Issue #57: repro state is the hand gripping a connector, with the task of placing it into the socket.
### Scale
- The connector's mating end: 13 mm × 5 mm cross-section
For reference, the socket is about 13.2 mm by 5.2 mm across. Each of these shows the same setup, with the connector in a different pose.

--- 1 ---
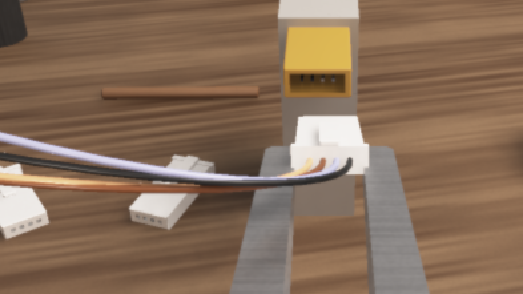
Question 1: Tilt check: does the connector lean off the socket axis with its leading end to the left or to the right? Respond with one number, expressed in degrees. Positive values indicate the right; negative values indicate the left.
-0.5

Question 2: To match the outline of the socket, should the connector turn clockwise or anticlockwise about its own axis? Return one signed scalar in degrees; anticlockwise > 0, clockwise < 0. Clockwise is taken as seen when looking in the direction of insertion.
0.0

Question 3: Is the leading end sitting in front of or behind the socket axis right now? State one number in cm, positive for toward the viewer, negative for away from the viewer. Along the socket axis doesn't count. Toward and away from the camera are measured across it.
-0.40

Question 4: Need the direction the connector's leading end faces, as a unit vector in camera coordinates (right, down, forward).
[-0.01, -0.26, 0.97]

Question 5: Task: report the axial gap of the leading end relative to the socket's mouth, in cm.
1.29

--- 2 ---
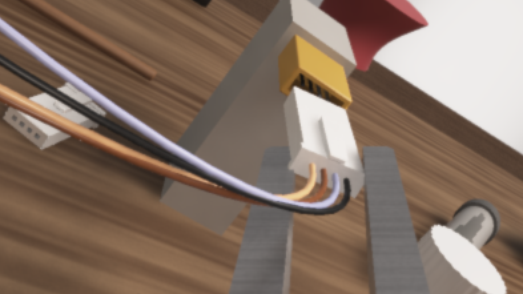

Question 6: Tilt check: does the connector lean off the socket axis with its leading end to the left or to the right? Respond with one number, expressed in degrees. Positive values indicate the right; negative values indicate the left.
-1.8

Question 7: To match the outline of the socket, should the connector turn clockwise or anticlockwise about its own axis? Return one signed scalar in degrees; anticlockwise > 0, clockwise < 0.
-8.2

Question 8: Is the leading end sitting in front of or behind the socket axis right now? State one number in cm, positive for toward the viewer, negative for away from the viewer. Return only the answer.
0.21

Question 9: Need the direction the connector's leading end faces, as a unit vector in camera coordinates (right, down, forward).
[-0.11, -0.49, 0.86]

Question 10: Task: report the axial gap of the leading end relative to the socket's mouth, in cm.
1.07

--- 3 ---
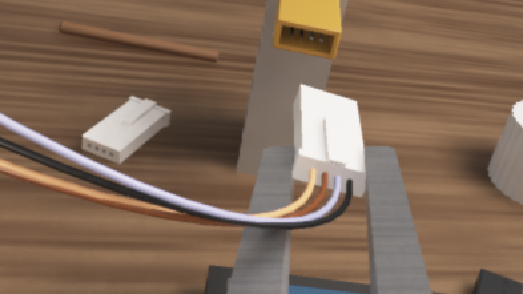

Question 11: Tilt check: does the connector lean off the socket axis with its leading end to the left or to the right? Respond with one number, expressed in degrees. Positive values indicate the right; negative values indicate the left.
-1.7

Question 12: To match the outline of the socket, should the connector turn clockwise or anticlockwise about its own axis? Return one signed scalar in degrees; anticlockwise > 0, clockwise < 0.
7.5

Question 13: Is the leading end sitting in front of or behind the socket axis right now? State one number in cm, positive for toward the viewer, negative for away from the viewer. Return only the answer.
-0.36

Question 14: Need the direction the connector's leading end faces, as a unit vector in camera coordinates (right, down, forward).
[-0.05, -0.55, 0.84]

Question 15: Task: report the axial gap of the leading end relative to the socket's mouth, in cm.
2.55

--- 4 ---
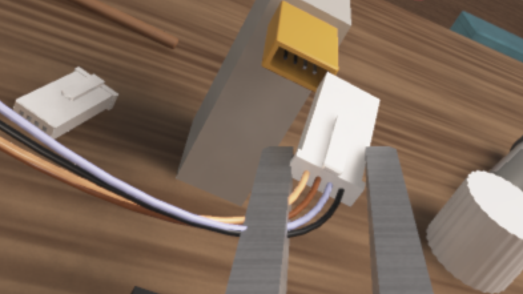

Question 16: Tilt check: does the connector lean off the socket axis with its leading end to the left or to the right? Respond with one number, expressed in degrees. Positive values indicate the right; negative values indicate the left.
10.1

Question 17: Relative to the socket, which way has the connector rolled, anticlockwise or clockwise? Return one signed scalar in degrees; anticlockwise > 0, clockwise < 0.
1.4

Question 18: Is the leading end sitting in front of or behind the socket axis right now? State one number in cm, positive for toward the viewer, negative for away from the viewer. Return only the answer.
-0.19

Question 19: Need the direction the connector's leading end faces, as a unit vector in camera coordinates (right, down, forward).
[0.18, -0.64, 0.75]

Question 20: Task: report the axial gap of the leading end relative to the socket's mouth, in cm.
0.81

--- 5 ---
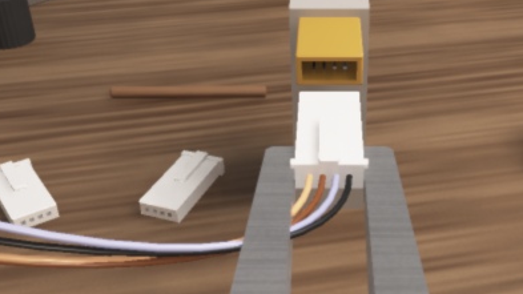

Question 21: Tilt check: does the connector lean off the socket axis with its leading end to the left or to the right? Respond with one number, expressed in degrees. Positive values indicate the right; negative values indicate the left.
0.0

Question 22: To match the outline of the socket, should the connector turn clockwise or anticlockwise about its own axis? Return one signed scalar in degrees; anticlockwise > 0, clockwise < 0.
0.0

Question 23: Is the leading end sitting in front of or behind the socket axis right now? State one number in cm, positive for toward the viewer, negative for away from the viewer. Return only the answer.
0.00

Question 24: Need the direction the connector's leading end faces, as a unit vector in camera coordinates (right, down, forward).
[0.00, -0.55, 0.83]

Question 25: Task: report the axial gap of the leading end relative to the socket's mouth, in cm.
1.51

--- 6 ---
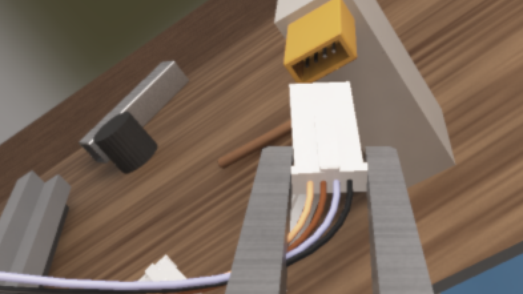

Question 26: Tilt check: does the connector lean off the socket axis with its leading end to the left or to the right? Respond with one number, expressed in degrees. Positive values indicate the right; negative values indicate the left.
-4.6

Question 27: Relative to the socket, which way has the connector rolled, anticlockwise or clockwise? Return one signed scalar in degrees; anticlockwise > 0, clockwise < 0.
-31.4

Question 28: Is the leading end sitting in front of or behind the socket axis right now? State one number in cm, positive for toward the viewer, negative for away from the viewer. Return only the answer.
0.00

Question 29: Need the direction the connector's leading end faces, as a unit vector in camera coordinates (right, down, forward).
[-0.08, -0.66, 0.75]

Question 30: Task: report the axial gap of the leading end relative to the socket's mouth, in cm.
1.52

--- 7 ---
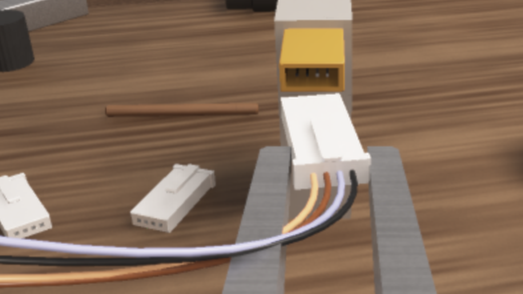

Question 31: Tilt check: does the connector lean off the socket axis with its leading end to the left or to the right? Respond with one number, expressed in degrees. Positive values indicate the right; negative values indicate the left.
-9.5

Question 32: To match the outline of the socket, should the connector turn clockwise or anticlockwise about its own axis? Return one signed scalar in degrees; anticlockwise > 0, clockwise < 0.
0.6

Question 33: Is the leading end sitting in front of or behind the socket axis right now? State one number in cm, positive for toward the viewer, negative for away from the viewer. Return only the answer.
0.21

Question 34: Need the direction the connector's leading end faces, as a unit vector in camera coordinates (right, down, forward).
[-0.16, -0.51, 0.85]

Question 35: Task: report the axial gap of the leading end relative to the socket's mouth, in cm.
1.96

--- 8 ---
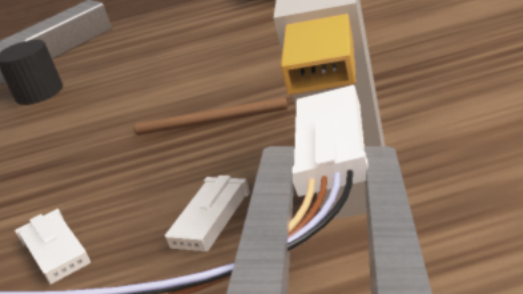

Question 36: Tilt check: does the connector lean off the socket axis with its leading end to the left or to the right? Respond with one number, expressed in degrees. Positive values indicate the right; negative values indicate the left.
-0.9

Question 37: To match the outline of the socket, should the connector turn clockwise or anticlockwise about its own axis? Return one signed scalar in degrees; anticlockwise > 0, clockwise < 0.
-4.7

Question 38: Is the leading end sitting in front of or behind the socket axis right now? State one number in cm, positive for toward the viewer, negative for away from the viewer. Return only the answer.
-0.30

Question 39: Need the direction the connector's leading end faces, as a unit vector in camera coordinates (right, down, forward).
[-0.02, -0.55, 0.83]

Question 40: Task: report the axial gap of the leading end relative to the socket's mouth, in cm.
0.69
